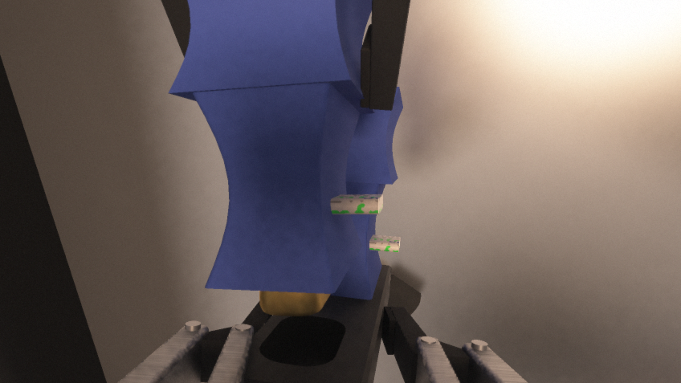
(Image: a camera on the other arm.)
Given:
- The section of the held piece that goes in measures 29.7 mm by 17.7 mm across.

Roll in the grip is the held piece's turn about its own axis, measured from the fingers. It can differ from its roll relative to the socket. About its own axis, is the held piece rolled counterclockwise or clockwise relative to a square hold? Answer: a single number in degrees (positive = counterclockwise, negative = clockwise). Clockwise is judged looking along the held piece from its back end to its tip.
0.0

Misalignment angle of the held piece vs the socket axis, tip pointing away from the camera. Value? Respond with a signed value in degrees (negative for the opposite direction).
-1.2

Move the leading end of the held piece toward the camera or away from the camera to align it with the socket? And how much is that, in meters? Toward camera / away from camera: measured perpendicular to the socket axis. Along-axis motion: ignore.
Toward, 0.001 m
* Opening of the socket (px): (305, 337)
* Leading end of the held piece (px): (299, 298)
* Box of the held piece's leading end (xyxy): [262, 284, 331, 316]
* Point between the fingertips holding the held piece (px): (296, 89)
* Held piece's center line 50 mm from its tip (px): (293, 128)
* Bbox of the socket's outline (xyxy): [259, 315, 345, 366]
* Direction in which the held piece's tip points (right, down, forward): [0.03, 0.99, 0.12]
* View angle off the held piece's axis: 71.6°
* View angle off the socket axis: 65.2°
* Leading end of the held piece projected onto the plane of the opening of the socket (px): (297, 336)
